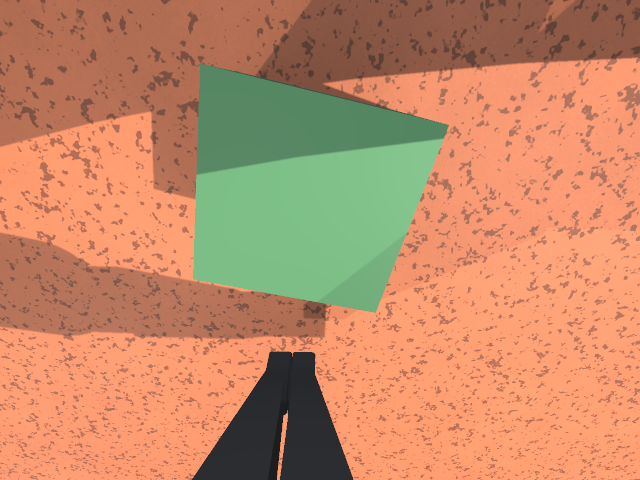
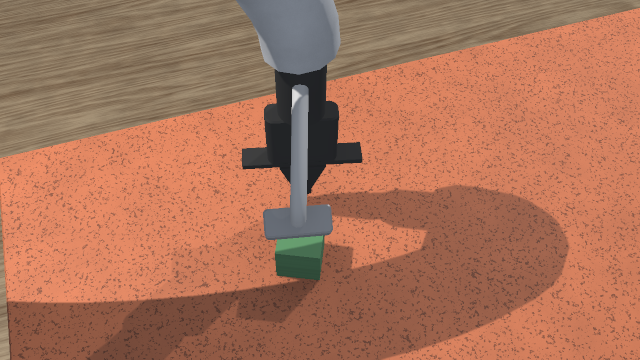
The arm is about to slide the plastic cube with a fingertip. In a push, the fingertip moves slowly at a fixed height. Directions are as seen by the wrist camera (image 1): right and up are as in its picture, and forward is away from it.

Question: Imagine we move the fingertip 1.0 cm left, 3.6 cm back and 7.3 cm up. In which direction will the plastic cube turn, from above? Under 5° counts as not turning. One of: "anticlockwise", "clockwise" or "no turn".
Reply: clockwise
